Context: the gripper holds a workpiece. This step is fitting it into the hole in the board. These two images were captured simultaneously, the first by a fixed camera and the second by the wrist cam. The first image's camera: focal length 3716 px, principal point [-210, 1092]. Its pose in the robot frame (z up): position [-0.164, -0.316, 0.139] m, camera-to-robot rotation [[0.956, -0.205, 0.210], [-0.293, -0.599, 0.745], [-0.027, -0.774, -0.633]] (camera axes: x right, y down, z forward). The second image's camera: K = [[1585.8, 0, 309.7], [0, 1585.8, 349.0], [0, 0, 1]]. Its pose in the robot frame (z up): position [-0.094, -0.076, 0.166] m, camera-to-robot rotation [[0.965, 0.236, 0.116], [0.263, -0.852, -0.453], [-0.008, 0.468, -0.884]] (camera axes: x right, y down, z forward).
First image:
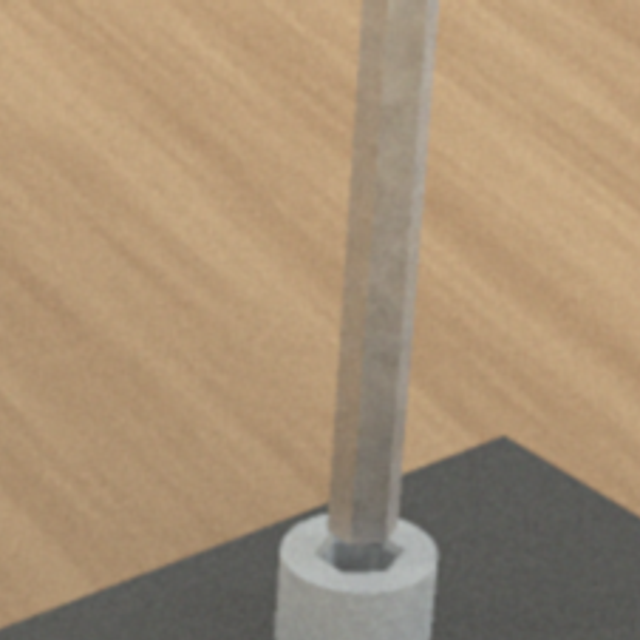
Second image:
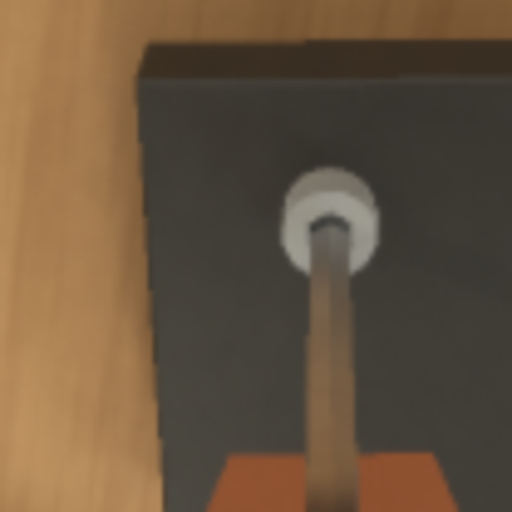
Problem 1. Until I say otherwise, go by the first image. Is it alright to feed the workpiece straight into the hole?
Yes. It's lined up and straight, so push it straight in.

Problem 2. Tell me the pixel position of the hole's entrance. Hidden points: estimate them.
[359, 551]

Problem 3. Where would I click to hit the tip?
[361, 532]

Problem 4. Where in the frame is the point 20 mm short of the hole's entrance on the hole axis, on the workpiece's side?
[383, 250]

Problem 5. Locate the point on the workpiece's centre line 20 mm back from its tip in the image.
[384, 226]

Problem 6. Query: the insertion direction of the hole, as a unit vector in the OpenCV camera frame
[0.03, 0.77, 0.63]

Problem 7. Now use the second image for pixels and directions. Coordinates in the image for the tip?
[329, 242]

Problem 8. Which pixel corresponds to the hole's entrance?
[329, 235]

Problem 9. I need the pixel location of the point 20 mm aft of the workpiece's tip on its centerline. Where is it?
[330, 332]

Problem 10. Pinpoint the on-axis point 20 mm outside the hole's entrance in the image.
[330, 325]

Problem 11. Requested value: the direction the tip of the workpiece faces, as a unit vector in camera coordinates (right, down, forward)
[0.01, -0.46, 0.89]

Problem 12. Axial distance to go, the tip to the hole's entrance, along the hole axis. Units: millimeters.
1.5 mm

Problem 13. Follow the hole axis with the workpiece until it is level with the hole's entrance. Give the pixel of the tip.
[329, 236]

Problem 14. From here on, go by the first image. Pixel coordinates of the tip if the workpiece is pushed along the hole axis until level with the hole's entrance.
[360, 552]
